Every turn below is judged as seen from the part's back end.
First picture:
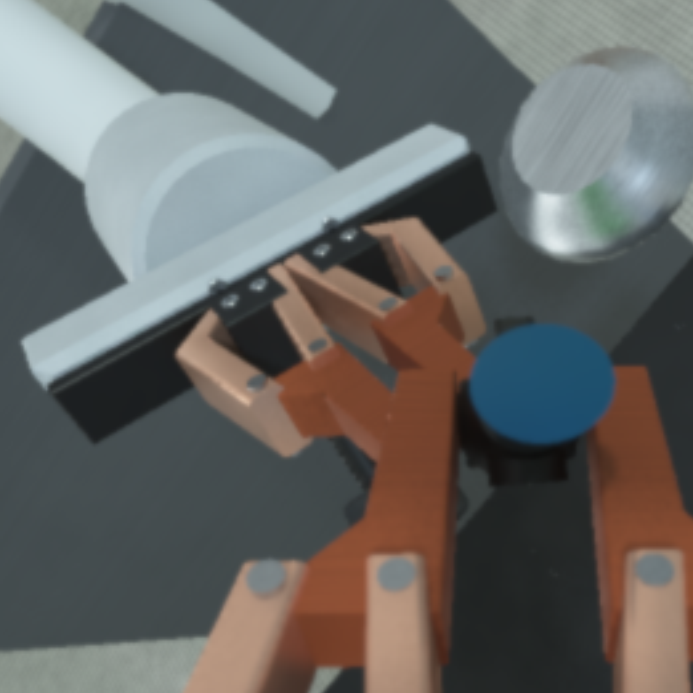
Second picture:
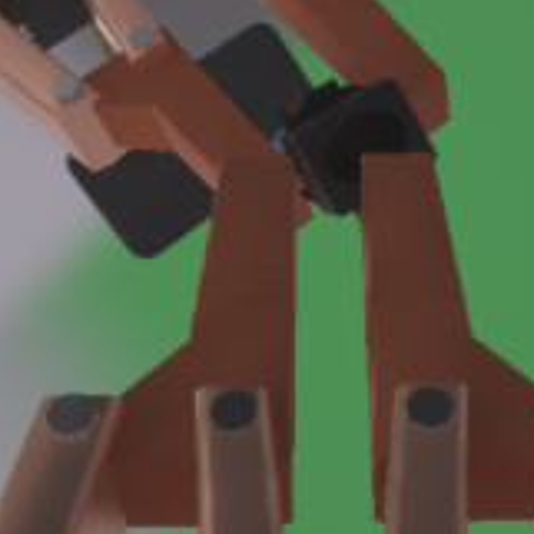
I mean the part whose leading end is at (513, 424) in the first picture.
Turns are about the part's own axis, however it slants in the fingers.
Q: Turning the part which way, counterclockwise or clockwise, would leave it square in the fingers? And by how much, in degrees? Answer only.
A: clockwise, 3.9°
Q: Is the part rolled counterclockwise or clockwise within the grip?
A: counterclockwise
